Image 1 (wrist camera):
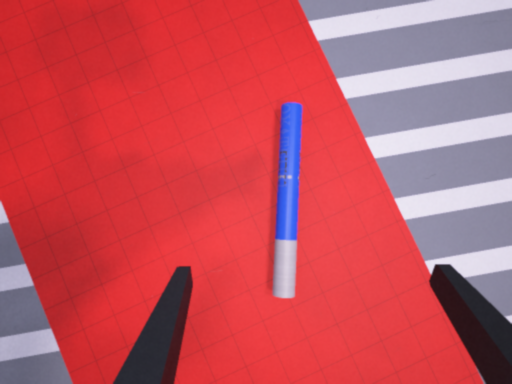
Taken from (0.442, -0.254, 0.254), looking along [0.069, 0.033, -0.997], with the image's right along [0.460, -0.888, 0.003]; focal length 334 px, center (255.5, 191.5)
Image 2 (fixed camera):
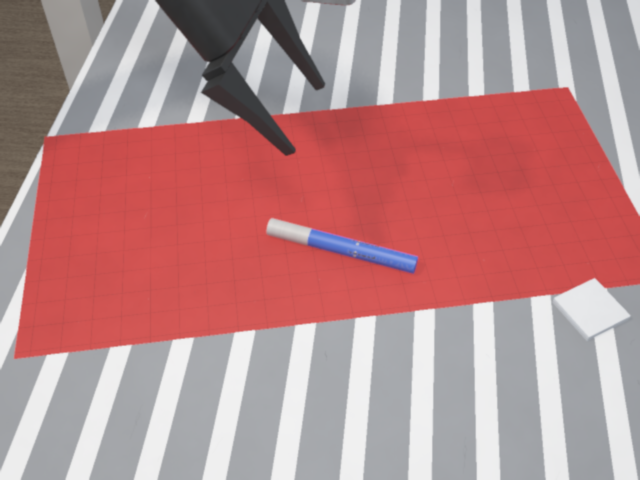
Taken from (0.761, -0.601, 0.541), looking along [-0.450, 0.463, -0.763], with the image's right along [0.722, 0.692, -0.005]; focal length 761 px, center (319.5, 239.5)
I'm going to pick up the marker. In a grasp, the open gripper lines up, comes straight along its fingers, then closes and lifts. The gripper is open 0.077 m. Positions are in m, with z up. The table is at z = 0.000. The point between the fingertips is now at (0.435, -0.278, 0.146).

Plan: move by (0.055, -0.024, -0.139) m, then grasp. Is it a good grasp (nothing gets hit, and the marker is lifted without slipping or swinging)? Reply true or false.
false

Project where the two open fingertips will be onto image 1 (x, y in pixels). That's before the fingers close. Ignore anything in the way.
(290, 190) and (393, 189)

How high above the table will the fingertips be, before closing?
0.006 m
